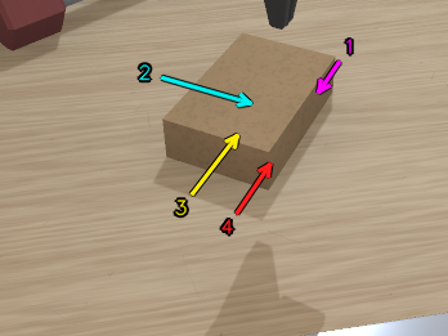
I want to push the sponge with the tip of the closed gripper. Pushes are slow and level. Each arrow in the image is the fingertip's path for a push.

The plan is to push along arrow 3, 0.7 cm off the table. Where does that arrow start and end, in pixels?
From (192, 194) to (236, 136)

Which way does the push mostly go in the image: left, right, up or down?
up

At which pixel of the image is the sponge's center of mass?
(254, 104)

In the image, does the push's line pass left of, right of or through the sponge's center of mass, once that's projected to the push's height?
Through it

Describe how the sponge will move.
It slides along with almost no turn.
